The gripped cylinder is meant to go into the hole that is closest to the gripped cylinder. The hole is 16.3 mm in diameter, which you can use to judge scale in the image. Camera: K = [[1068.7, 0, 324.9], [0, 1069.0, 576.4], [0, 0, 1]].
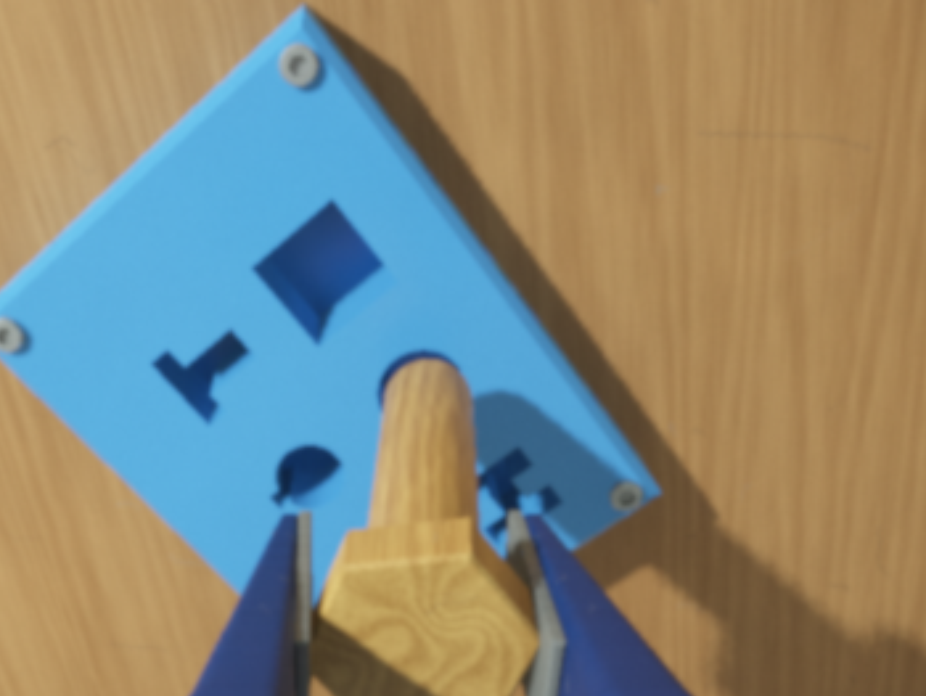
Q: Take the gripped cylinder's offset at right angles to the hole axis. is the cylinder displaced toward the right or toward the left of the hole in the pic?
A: toward the right
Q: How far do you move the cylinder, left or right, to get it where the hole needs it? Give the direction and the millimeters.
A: 0.9 mm left
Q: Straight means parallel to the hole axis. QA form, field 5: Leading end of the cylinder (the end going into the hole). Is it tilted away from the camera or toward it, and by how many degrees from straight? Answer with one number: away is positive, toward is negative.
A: 2°
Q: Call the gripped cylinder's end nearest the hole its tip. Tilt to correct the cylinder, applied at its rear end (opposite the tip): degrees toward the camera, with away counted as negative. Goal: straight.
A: -2°
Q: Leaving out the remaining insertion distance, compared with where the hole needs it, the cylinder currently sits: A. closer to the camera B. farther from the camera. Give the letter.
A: A
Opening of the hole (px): (421, 392)
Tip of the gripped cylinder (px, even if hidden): (428, 399)
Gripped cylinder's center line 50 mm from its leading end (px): (423, 535)
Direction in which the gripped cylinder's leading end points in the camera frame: [0.10, -0.50, 0.86]
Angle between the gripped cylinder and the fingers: 6°
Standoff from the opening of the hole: 13.2 mm
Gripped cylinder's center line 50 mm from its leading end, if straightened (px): (460, 540)
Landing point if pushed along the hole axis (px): (422, 372)
